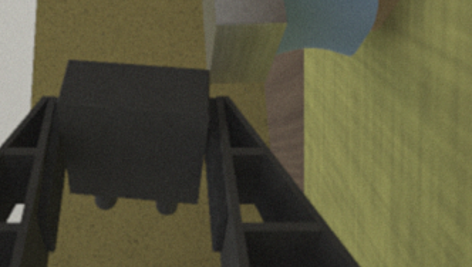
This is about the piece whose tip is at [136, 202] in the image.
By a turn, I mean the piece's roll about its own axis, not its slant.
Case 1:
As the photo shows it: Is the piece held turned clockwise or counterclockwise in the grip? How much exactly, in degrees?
Clockwise, 4.7 degrees
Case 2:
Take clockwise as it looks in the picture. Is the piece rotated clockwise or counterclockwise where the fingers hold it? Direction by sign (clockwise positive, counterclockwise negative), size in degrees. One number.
4.7
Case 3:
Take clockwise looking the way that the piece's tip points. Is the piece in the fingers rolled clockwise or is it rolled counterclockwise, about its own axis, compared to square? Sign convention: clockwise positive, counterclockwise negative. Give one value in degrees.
4.7
